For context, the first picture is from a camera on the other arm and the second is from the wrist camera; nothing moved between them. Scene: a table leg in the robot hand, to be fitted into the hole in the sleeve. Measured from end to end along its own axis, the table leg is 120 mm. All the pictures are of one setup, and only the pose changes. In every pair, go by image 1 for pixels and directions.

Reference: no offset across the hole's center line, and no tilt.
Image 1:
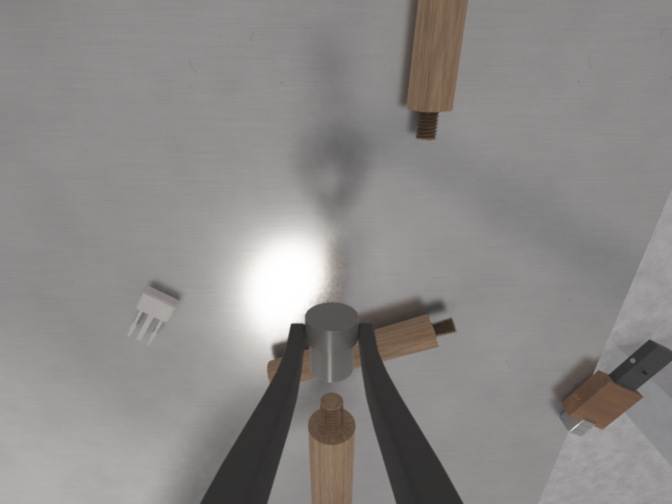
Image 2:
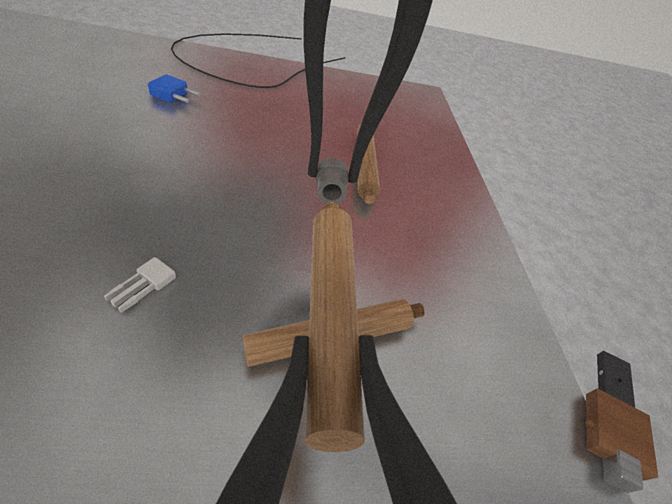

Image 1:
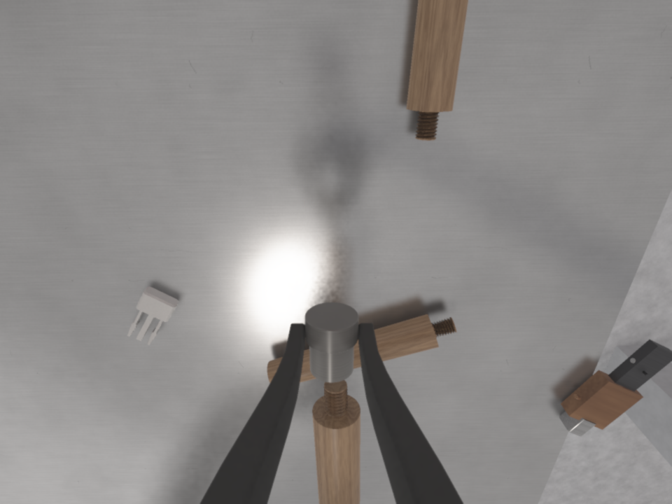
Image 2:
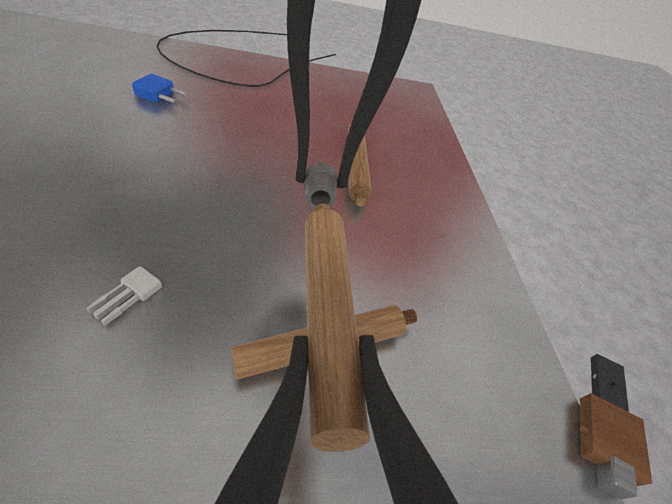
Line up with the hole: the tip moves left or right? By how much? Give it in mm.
Left, 1.6 mm
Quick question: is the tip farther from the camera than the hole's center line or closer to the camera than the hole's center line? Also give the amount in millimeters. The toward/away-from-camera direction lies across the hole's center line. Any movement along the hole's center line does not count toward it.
Farther, 1.1 mm
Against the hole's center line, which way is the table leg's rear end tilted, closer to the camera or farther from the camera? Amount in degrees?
Closer, 2°
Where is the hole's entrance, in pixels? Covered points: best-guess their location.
(331, 367)
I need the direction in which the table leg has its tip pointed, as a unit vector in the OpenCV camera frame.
[-0.03, -0.95, -0.30]

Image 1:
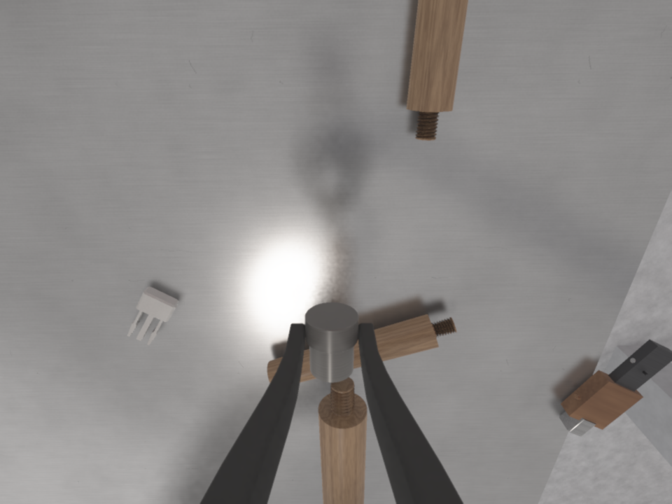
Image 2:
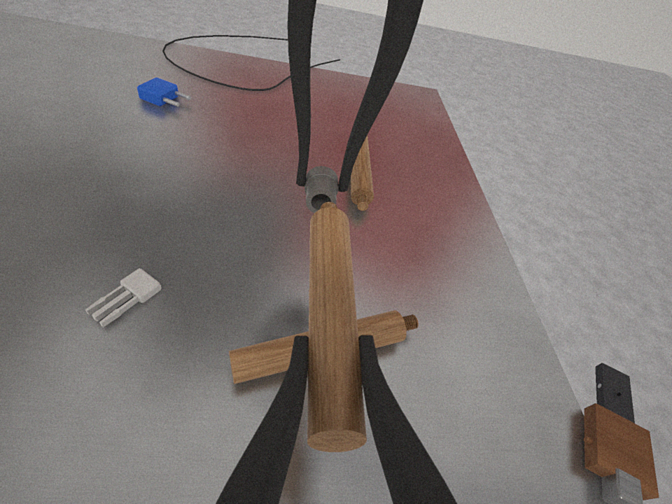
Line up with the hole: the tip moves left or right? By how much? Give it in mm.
Left, 4.4 mm
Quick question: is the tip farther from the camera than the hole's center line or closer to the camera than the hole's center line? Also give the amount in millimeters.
Closer, 1.1 mm
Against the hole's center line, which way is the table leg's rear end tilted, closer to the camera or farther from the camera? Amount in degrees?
0°
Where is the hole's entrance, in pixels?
(331, 367)
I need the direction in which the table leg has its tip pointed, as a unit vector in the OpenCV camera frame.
[-0.02, -0.94, -0.33]

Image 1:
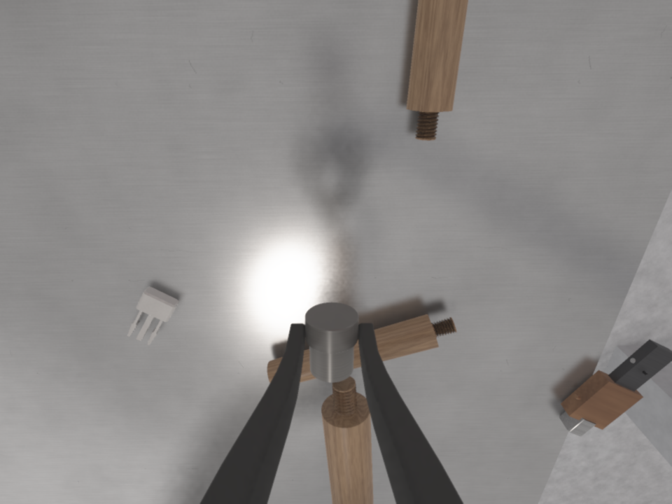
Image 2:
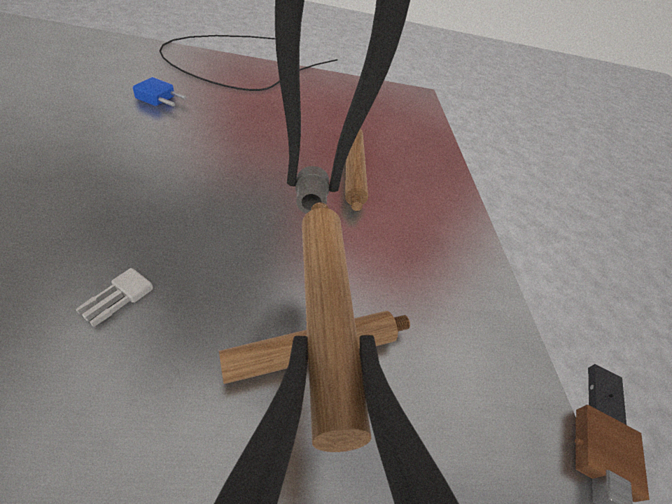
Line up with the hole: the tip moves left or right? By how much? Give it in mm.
Left, 4.9 mm
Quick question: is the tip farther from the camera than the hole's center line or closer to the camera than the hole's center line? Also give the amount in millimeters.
Closer, 0.7 mm
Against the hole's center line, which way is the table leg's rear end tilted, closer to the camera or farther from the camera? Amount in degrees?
Closer, 1°
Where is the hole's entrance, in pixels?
(331, 367)
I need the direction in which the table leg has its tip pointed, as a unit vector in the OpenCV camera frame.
[-0.07, -0.94, -0.32]
